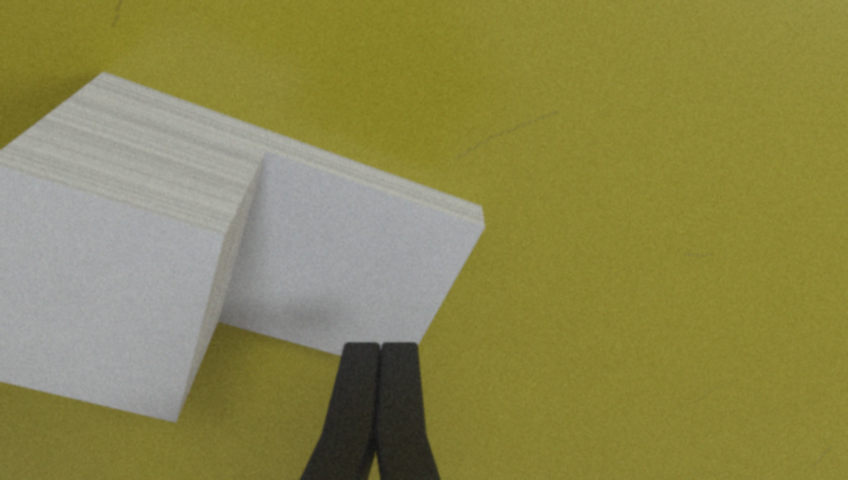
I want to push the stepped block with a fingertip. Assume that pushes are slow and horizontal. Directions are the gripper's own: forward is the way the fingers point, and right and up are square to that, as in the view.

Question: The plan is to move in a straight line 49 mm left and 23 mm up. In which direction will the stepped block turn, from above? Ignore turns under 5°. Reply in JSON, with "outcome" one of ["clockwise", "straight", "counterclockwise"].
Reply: {"outcome": "straight"}

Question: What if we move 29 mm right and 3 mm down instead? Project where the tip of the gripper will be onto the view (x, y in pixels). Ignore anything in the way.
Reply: (494, 362)

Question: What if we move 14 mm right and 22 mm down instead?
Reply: (434, 413)

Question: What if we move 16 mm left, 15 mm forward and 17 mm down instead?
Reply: (334, 359)
